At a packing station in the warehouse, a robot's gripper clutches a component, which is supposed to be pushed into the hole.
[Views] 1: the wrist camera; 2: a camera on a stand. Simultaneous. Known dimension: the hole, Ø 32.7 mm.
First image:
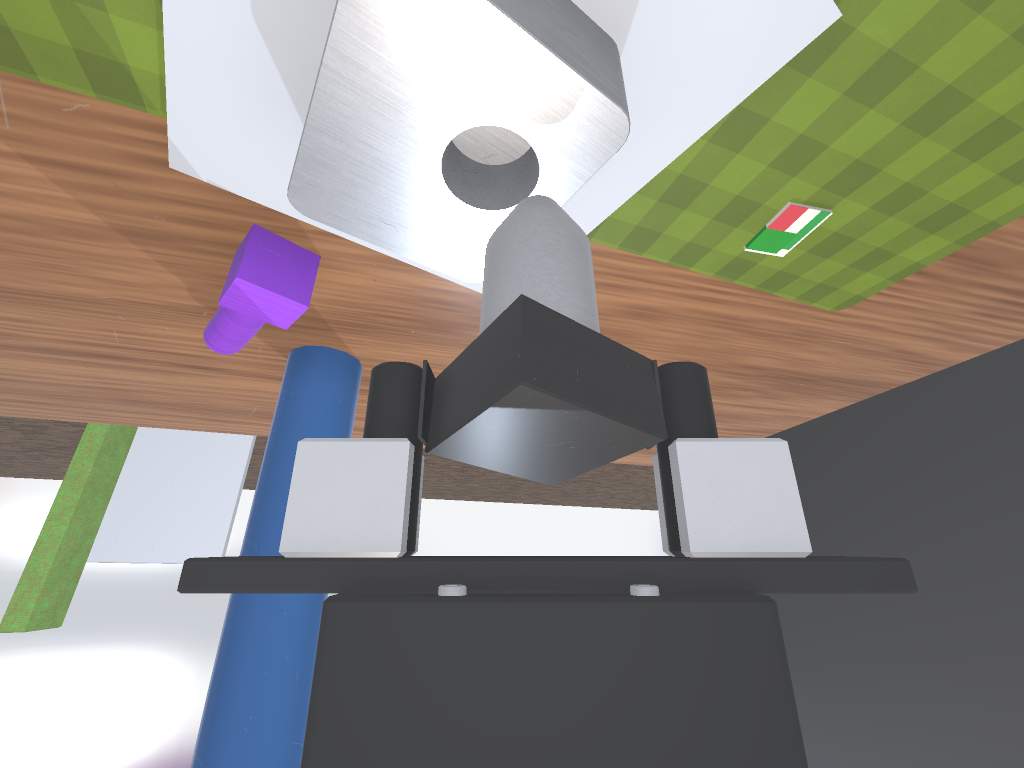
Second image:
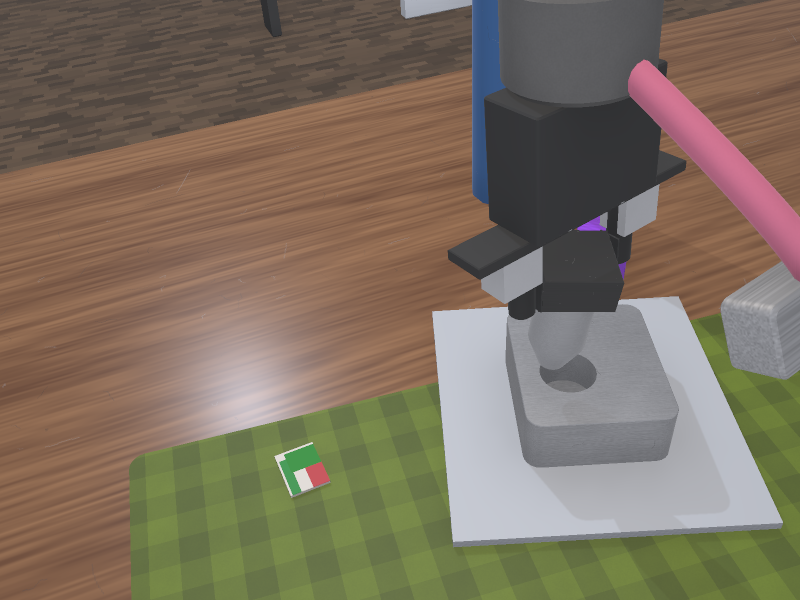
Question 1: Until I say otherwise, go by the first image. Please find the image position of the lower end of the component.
[537, 216]
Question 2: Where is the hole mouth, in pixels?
[490, 172]
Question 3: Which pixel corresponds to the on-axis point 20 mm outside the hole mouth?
[488, 217]
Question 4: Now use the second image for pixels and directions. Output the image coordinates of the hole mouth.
[568, 371]
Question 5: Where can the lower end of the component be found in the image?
[551, 359]
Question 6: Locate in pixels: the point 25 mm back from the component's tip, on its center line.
[558, 328]
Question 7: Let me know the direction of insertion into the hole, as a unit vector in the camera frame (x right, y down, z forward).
[0.06, 0.77, 0.64]
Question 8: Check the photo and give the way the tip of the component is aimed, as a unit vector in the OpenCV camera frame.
[-0.03, 0.71, 0.71]
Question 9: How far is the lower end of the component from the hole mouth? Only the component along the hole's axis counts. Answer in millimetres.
19.8 mm
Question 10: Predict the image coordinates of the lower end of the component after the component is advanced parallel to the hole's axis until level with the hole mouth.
[548, 384]
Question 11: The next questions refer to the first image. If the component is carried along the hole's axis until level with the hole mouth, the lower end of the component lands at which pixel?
[536, 172]
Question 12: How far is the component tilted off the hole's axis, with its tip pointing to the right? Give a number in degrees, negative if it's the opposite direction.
0.8
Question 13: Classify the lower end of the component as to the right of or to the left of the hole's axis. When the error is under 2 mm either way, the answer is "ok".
right
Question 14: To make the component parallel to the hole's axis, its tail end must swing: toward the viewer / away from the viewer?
away
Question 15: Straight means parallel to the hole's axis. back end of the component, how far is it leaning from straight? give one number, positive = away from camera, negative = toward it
-7.3°
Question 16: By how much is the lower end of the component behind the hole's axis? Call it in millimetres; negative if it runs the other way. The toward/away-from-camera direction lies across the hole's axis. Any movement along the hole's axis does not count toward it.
-0.1
